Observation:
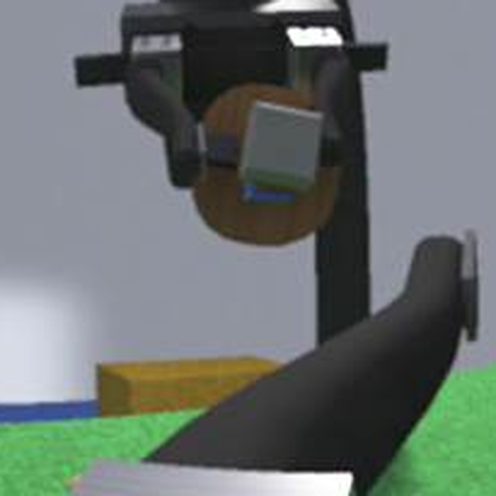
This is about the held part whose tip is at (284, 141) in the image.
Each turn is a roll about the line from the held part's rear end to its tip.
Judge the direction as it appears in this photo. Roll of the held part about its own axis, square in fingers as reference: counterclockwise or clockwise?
Clockwise
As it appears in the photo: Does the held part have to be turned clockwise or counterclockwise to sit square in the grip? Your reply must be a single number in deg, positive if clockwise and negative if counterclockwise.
-15
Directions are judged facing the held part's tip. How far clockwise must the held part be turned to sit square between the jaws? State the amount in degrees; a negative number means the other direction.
-15
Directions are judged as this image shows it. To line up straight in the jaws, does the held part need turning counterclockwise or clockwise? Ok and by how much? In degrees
Counterclockwise, 15 degrees
